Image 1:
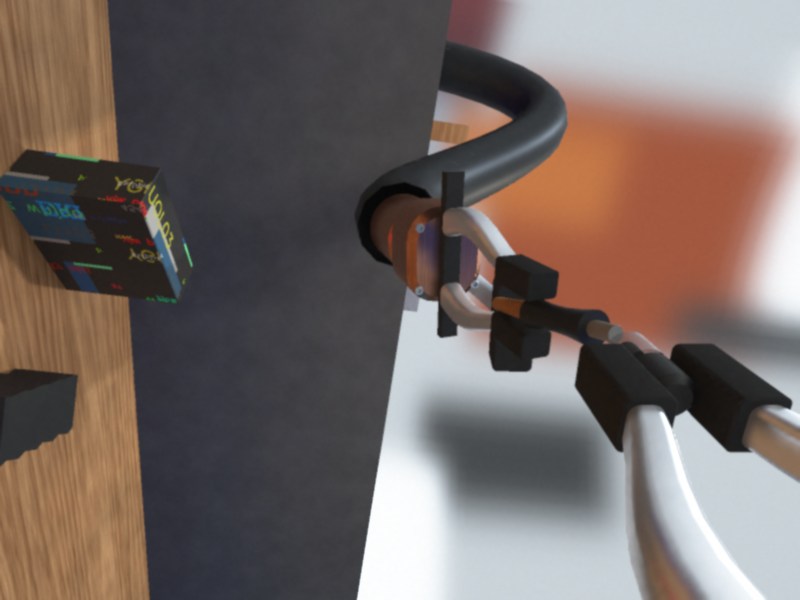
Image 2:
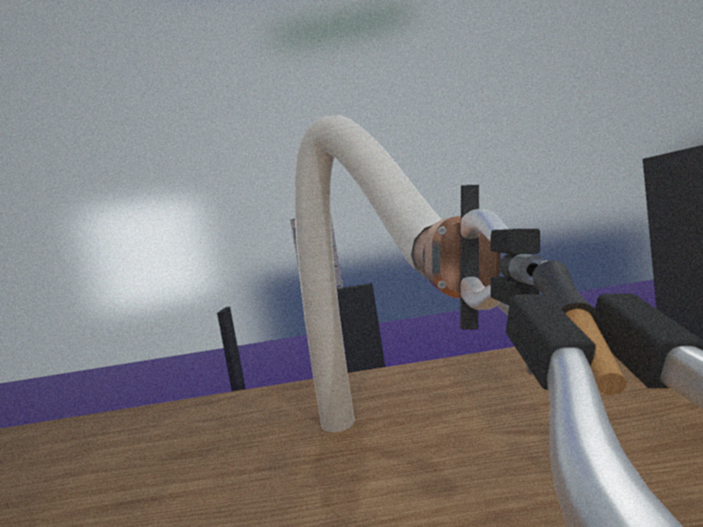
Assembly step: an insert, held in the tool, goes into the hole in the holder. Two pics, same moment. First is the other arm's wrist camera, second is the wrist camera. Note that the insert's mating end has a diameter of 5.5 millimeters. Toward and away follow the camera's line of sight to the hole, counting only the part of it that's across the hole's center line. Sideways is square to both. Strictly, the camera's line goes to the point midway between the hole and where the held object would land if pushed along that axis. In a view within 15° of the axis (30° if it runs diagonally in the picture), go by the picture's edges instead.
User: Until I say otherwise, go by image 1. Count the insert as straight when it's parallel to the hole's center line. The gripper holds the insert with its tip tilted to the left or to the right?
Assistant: The tip is tilted to the right.

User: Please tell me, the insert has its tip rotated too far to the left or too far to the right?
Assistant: Too far to the right.
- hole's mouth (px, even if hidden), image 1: (625, 351)
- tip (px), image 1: (615, 334)
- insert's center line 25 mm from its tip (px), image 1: (563, 320)
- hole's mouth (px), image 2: (533, 269)
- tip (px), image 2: (545, 267)
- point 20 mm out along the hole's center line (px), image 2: (557, 274)
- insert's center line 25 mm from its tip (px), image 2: (561, 294)
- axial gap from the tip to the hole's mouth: 11 mm
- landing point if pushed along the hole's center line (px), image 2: (533, 265)
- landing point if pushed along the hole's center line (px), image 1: (632, 351)
